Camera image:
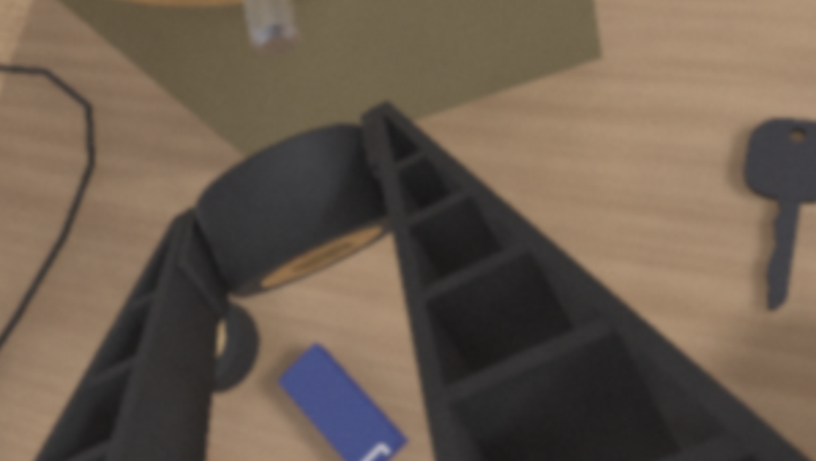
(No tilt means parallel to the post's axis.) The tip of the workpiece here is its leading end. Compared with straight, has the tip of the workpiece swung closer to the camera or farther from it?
closer
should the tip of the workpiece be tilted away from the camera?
yes
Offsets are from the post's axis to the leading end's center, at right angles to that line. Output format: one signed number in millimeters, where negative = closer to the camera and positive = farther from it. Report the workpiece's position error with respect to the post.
2.6
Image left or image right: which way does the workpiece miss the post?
Image left
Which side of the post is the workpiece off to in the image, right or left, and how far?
Left, 3.0 mm
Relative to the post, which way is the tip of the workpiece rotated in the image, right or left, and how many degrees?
Left, 15 degrees
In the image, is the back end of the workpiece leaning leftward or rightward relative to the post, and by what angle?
Rightward, 15°
